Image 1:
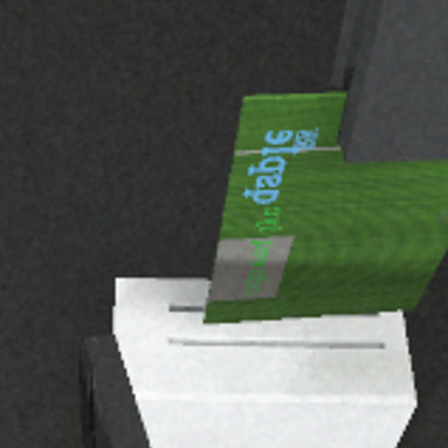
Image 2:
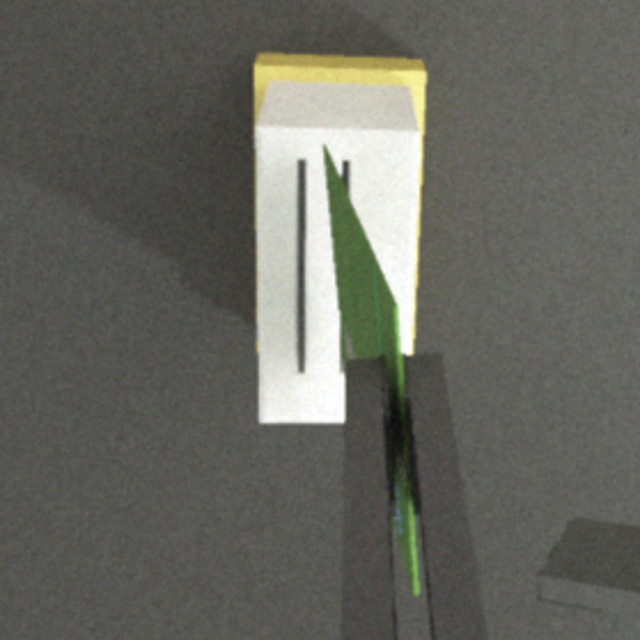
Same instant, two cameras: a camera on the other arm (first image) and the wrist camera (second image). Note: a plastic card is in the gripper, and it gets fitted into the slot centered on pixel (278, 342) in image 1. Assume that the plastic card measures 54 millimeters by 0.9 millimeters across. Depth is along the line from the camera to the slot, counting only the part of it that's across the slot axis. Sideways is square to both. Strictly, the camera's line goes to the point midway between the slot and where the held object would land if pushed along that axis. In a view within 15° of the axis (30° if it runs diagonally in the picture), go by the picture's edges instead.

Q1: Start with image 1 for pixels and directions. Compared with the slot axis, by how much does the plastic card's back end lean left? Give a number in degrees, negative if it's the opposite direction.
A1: -2
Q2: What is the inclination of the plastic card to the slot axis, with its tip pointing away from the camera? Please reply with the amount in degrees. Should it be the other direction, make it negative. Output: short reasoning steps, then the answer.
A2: If it were straight, the plastic card would be seen about 37° from end-on
It's seen about 29° from end-on
Its back end leans 37 - 29 = 8° closer to the camera, so its tip points farther from the camera
So: 8
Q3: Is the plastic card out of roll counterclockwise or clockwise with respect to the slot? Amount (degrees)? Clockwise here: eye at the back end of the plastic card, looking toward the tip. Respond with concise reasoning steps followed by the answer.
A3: Across its tip, its midline runs from (208,323) to (408,309)
Matched to the slot, that would run from (208,313) to (409,318)
So it's rolled about 6° counterclockwise
So: 6° counterclockwise
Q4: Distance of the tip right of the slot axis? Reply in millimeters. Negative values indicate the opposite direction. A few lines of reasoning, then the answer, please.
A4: Tip at (310,316), slot at (278,342)
Gap along the axis ≈ 8.6 mm
Pushed straight in, it lands at (305,336)
Its miss has a component of 23.9 px right
Scale that way ≈ 3.93 px/mm
Offset = 23.9 / 3.93 = 6.1 mm
So: 6.1
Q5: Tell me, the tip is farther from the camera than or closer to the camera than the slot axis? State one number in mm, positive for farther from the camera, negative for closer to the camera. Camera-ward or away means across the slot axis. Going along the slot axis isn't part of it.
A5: 4.1
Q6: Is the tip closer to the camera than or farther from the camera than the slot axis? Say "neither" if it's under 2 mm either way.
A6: Farther
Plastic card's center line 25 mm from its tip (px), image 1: (330,265)
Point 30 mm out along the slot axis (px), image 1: (297,268)
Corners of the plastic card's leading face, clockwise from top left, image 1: (208,321), (407,307), (408,310), (209,325)
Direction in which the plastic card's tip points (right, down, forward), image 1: [0.04, 0.51, 0.86]
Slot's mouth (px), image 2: (343,271)
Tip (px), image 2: (334,257)
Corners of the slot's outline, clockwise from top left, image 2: (341,161), (350,161), (346,373), (337,373)
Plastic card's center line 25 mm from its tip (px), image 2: (350,302)
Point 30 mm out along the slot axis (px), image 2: (342,326)
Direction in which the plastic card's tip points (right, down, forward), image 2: [-0.23, -0.38, 0.90]
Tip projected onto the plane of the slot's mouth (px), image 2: (335,244)
